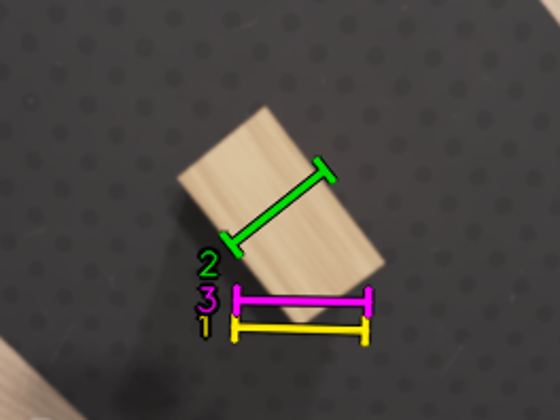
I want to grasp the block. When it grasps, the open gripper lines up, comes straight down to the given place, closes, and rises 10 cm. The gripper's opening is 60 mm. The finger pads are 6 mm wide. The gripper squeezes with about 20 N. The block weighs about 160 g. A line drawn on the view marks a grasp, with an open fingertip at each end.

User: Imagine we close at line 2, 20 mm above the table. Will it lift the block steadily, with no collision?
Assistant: Yes
